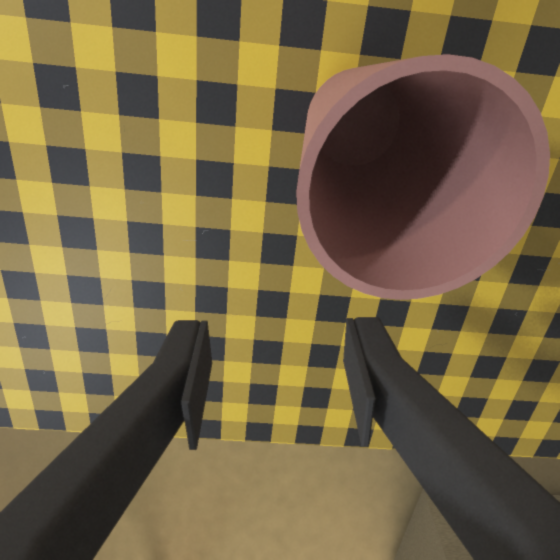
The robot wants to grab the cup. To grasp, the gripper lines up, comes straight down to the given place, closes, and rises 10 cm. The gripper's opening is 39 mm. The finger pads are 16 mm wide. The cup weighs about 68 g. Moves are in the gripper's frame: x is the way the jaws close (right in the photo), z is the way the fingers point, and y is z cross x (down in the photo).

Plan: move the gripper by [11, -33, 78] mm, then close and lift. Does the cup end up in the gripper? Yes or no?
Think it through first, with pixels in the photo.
Open fingertips: [253, 158] and [349, 156]
Their height above the table: 50 mm
Way in: clear.
The fingers overlap it by 62 mm from their tips.
Width at the pads: 9 mm
Once gripped, the pads press on it about 15° from head-on.
Weight: about 68 g
Center of mass: [378, 146], 30 mm horizontally from the middle of where it's gripped
The pads can hold that.
Answer: Yes

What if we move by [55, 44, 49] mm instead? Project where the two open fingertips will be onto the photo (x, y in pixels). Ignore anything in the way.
[358, 351] and [447, 350]

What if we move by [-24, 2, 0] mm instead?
[130, 349] and [263, 347]

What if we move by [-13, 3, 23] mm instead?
[181, 306] and [296, 304]

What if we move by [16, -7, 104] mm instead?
[267, 197] and [347, 196]

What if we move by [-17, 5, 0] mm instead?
[154, 357] and [285, 355]

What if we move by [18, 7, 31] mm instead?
[271, 304] and [379, 302]

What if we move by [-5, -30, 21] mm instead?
[192, 217] and [323, 215]

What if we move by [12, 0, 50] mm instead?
[257, 262] and [357, 260]
